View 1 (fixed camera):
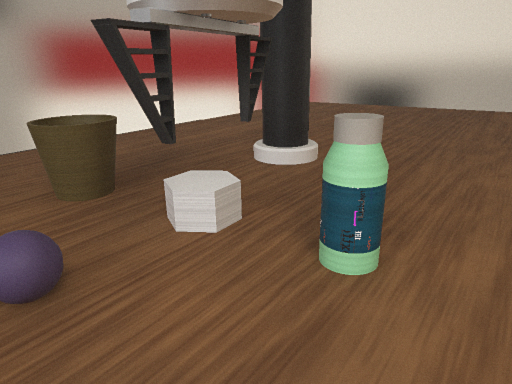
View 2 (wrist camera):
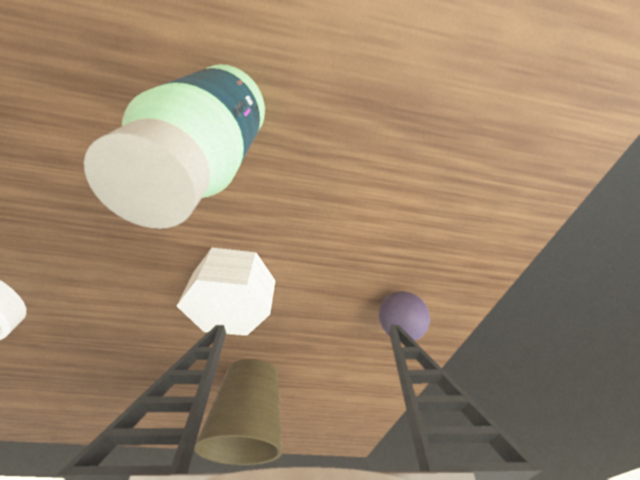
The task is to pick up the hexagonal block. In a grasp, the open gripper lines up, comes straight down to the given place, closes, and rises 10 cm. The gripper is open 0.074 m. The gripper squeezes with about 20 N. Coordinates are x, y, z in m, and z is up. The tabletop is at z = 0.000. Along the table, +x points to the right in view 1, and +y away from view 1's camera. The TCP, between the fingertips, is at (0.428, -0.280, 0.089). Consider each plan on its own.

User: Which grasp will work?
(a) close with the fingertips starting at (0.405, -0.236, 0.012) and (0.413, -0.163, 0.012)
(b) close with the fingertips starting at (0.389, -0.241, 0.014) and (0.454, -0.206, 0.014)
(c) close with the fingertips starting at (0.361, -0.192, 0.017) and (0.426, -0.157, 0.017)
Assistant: (a)

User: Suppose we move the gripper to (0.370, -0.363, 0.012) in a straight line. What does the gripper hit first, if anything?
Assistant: Nothing

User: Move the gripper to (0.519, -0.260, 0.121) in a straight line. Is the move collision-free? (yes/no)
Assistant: yes

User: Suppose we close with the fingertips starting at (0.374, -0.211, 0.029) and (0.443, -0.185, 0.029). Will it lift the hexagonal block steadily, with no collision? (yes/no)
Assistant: yes

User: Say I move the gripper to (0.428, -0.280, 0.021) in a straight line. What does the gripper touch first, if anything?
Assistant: Nothing

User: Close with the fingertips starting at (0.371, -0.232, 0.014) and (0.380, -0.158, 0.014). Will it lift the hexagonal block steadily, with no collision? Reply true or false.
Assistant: false

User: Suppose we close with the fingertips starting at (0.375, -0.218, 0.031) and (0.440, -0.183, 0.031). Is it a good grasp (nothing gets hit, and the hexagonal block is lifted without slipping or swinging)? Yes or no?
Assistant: Yes

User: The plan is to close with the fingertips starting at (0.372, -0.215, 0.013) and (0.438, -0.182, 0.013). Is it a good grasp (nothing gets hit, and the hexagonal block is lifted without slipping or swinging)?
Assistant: Yes.

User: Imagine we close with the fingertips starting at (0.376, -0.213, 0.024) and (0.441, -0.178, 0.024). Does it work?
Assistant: Yes

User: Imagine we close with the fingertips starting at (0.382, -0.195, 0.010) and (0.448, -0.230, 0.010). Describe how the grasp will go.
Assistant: A finger hits the hexagonal block on the way in.

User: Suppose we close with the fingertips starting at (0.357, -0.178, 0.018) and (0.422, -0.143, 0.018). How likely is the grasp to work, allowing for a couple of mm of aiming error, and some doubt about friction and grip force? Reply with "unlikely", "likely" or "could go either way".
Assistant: unlikely
